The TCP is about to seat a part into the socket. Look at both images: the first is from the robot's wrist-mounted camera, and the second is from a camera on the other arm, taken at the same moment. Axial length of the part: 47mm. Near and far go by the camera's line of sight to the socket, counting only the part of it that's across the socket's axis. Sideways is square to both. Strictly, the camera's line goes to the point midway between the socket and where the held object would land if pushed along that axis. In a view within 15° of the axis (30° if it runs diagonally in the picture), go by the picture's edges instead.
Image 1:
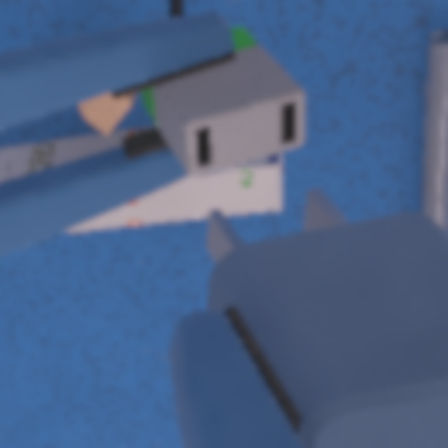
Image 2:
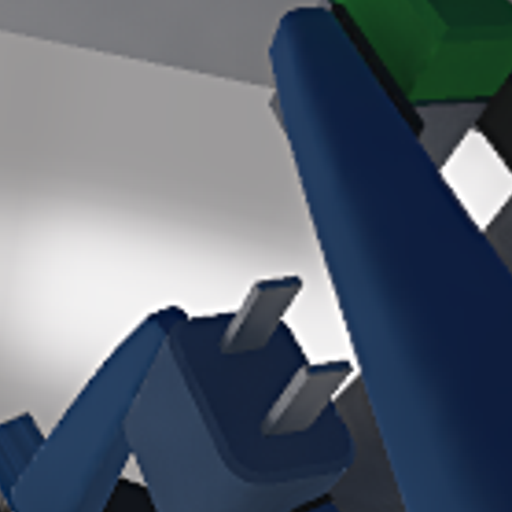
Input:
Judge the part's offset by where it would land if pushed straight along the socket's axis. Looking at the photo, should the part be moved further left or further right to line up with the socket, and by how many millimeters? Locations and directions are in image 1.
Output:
Further right, 4.8 mm
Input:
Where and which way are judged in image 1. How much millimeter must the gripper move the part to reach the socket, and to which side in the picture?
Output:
4.8 mm to the right
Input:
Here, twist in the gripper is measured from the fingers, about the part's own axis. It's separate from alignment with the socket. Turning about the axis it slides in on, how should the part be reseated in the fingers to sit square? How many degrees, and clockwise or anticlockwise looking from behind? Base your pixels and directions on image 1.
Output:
13 degrees clockwise
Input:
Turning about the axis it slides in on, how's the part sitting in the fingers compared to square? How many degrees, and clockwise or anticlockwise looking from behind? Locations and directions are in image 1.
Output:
13 degrees anticlockwise
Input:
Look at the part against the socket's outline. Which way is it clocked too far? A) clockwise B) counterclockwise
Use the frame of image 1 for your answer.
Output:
A
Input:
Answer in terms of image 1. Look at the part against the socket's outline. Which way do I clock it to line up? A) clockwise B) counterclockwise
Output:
B
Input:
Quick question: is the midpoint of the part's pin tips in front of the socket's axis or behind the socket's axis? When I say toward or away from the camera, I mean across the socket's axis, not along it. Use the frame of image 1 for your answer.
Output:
In front
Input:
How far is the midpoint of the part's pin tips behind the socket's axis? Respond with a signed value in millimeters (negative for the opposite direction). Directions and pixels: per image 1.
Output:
-5.4
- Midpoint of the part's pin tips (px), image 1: (260, 217)
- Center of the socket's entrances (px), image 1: (245, 135)
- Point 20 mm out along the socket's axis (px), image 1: (296, 199)
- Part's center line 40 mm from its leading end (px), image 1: (398, 410)
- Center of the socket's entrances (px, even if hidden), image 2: (336, 156)
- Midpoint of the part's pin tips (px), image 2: (304, 322)
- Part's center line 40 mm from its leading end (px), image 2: (213, 457)
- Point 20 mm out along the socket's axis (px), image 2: (278, 255)
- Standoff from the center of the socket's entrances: 25.8 mm
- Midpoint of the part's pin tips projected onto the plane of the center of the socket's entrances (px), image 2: (385, 200)
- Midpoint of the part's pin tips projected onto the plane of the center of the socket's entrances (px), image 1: (200, 133)
